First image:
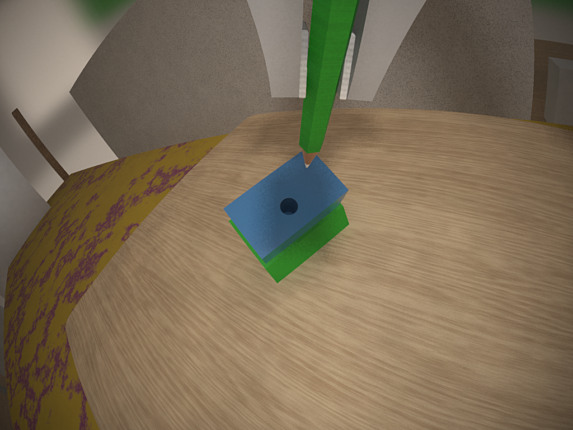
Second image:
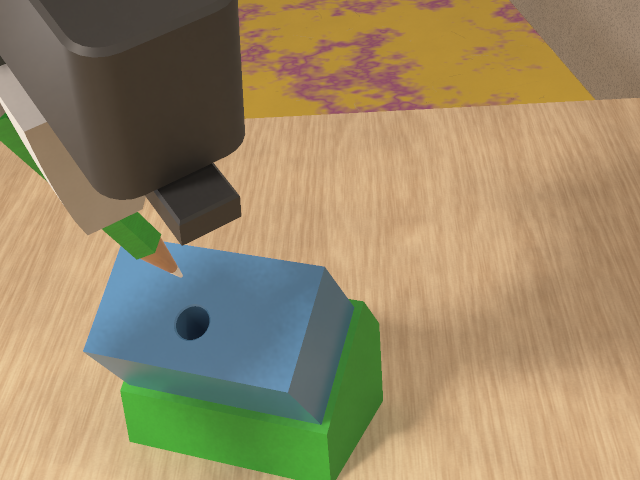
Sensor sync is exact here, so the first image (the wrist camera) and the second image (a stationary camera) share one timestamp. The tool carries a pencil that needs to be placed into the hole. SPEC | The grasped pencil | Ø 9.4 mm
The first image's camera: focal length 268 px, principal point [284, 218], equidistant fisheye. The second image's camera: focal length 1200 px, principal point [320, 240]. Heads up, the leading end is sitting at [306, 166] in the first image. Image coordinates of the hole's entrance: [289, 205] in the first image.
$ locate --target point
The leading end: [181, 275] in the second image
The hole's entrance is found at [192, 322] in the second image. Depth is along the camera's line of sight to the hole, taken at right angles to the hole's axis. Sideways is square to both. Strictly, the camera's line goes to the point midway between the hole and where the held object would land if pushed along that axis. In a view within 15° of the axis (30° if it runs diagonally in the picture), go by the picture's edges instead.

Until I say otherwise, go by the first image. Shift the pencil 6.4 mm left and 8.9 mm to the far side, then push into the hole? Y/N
No. That move goes the wrong way. Move the pencil 6.4 mm left and 8.9 mm to the near side. Then guide it straight in.
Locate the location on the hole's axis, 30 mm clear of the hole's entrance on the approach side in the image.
[290, 186]
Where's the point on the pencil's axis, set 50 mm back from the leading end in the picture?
[320, 95]
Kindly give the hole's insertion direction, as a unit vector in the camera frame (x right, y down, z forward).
[0.00, 0.25, 0.97]
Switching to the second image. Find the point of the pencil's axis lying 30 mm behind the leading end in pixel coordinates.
[127, 226]
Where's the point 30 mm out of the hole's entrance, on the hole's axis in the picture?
[147, 280]
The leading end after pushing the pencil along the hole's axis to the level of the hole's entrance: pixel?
[229, 323]
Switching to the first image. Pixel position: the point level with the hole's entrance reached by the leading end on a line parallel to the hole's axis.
[302, 192]
